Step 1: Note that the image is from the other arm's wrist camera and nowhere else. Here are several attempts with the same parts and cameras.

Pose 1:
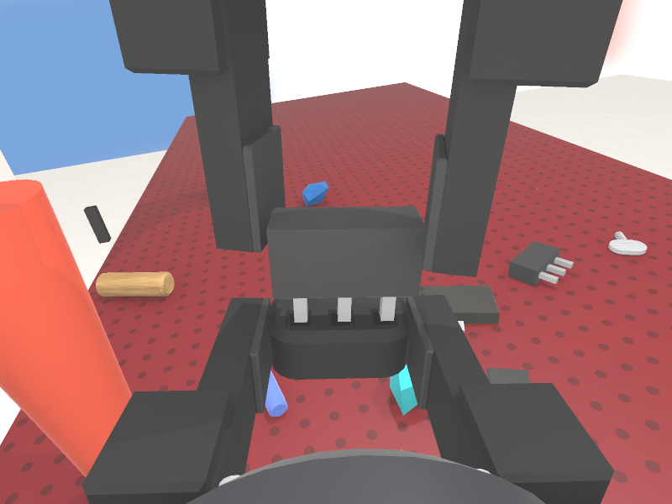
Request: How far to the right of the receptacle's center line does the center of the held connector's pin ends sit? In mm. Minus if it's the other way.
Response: 1

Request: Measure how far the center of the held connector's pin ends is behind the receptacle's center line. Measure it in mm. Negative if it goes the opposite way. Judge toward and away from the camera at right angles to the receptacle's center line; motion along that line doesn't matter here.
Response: 0

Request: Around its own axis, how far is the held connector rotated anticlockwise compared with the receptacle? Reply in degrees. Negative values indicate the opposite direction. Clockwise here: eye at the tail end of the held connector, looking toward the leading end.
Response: 0

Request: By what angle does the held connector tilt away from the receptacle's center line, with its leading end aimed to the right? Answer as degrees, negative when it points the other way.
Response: 0

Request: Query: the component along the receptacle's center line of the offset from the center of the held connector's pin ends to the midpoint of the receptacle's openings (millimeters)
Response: 0 mm

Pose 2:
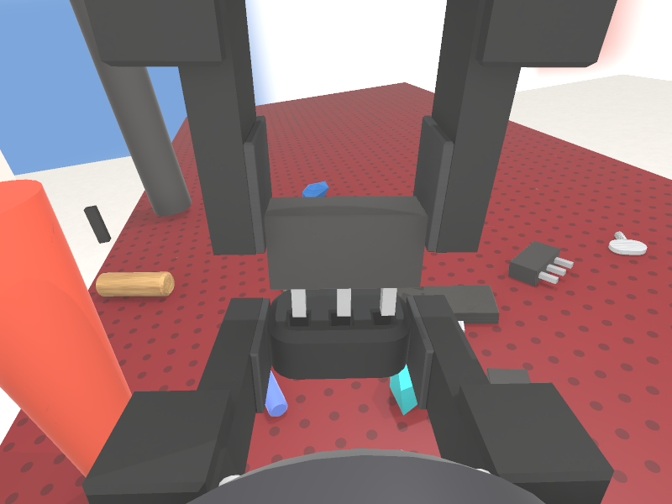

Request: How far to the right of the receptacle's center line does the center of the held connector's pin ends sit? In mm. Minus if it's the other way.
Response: 1

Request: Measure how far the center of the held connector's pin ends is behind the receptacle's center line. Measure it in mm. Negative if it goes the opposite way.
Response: -2

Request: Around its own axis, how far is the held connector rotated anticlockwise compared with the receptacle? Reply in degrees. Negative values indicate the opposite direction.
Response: 0

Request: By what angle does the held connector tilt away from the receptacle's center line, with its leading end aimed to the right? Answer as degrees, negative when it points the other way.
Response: 0

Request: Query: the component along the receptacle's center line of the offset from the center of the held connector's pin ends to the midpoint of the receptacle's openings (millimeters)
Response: 3 mm

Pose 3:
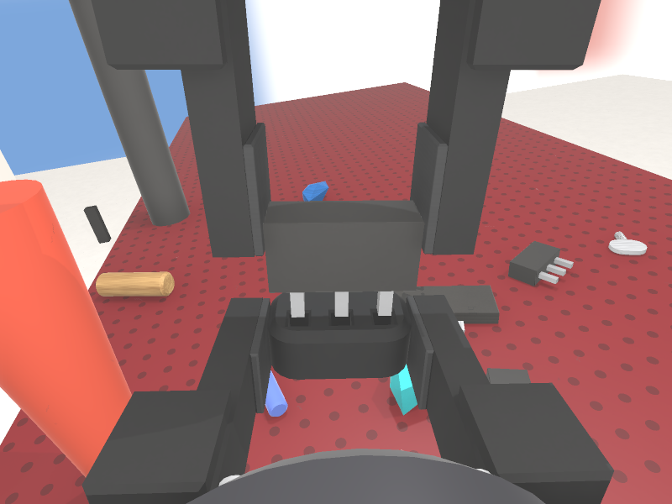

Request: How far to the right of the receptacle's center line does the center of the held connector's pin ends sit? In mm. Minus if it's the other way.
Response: 0

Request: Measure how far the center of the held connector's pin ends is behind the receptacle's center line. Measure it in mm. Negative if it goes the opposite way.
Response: 0

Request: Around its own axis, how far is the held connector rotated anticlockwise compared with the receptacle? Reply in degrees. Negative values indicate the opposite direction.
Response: 0

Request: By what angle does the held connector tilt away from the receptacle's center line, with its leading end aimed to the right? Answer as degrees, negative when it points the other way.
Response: 0

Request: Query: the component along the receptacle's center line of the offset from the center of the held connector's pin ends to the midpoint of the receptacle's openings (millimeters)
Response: 2 mm

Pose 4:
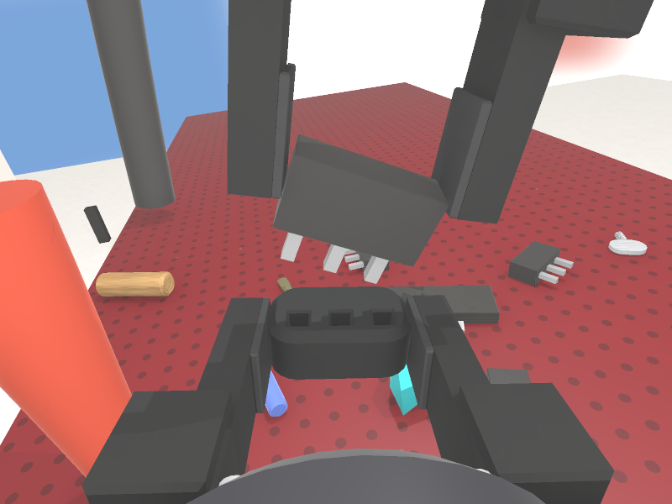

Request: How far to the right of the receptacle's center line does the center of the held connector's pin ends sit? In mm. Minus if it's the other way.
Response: -3

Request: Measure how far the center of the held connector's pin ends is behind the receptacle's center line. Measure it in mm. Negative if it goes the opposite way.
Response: 5

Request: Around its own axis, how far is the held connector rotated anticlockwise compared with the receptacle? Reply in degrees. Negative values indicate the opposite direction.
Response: 0

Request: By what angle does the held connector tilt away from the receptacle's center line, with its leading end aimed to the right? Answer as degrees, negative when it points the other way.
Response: -19

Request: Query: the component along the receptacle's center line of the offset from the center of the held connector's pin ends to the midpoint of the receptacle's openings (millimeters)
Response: 14 mm

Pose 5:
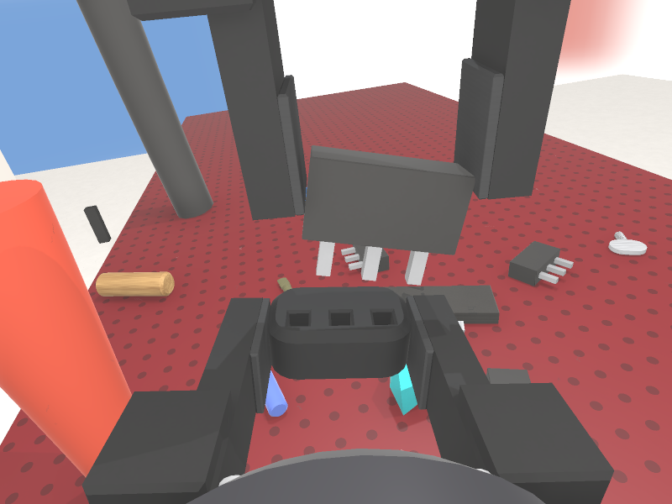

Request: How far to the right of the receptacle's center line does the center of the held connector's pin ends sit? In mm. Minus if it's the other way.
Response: 7

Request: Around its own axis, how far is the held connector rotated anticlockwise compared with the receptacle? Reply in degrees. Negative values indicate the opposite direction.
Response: 0

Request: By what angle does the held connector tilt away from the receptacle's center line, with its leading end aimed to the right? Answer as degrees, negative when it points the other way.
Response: -7

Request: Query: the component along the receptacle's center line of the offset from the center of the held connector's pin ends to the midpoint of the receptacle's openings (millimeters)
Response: 14 mm

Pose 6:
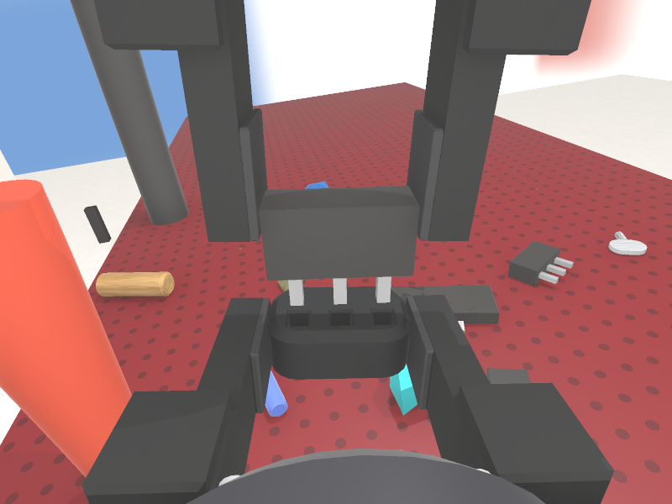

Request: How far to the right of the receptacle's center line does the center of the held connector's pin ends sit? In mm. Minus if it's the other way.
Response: 0

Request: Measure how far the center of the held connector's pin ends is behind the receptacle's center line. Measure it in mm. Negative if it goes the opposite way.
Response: 2

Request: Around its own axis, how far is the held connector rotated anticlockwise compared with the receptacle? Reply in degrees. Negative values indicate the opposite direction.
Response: 0

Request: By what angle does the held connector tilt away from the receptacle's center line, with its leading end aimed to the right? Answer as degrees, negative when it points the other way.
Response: 1

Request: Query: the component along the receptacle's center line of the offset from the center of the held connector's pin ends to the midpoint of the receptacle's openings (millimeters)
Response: 4 mm
